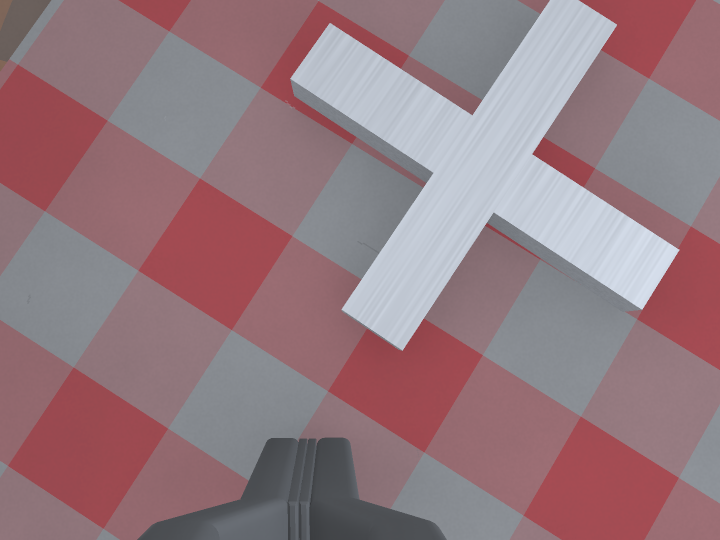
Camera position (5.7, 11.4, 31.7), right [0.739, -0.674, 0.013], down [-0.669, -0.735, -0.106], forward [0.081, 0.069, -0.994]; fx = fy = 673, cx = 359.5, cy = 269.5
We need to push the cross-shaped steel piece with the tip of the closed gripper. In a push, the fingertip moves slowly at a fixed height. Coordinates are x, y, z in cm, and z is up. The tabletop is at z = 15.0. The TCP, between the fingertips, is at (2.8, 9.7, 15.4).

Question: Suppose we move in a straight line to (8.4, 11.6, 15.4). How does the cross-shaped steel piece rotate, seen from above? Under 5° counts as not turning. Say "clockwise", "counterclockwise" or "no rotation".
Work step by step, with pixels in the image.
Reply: The push goes from (308, 481) to (427, 262).
In the image, it goes mostly up.
The center of mass is at (478, 169).
The push's line passes through the center of mass.
Pushing up, through the center of mass, slides it with almost no turn.
Answer: no rotation

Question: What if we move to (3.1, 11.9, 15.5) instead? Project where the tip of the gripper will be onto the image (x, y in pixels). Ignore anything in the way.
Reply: (255, 401)

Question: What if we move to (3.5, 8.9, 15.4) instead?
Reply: (352, 485)
